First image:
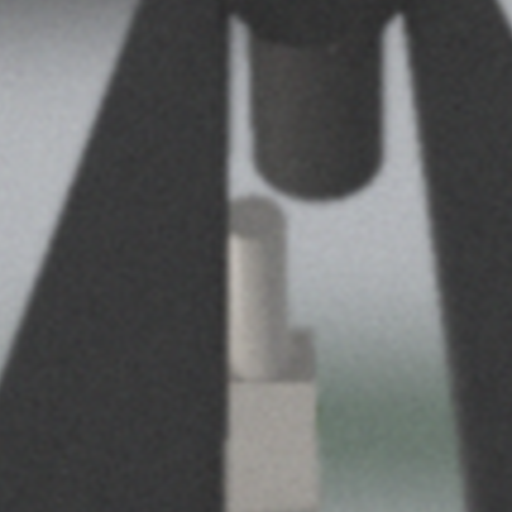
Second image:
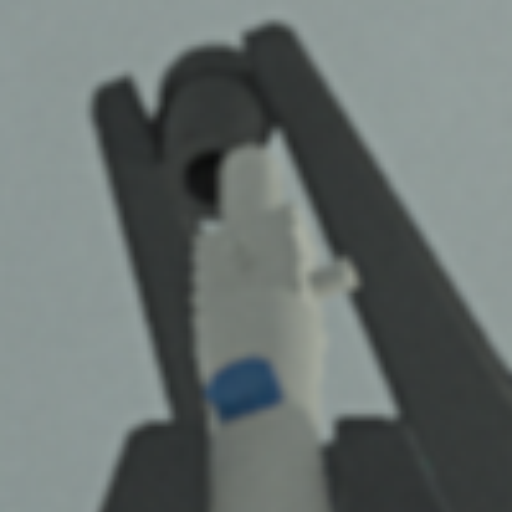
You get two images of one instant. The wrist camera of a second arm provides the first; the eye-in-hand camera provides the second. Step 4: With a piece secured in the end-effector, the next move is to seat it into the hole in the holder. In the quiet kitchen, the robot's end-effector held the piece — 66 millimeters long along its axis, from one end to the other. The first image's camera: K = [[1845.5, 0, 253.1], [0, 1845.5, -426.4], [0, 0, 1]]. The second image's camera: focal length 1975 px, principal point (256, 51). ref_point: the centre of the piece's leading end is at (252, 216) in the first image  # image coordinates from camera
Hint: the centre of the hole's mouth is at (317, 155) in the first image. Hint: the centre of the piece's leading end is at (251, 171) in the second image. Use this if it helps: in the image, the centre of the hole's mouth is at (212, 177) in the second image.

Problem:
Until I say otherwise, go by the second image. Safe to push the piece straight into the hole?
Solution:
No. Tilt the piece's tail end 4° toward the viewer, pivoting on its tip. Shift the piece 3.8 mm to the left and 4.7 mm away from the viewer. Then slide it straight in.
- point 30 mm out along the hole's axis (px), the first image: (320, 414)
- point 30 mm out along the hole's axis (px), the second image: (206, 307)
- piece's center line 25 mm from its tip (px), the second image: (258, 299)
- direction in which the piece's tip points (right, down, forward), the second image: [-0.03, -0.38, 0.92]
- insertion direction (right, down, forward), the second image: [0.00, -0.32, 0.95]
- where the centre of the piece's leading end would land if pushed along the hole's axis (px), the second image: (251, 135)
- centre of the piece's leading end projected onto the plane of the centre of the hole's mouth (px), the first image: (249, 130)
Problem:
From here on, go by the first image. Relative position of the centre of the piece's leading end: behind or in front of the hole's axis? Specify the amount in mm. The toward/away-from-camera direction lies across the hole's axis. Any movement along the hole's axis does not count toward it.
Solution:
2.8 mm behind
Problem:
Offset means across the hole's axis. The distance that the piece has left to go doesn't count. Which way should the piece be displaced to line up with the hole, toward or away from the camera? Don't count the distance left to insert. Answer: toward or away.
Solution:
toward
